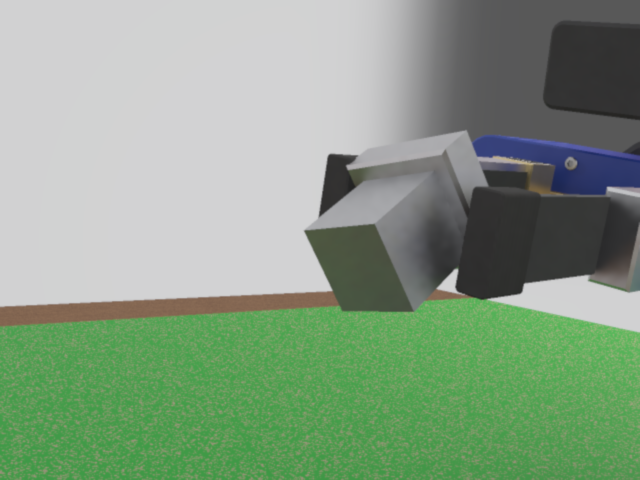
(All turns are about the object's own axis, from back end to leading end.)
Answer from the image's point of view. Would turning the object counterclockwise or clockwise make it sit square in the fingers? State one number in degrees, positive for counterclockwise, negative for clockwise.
-16

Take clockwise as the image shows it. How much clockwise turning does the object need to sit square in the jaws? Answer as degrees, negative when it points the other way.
16

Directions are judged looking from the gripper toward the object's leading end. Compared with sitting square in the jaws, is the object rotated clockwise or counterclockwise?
clockwise

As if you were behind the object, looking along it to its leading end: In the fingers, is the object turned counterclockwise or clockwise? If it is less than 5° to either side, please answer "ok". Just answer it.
clockwise
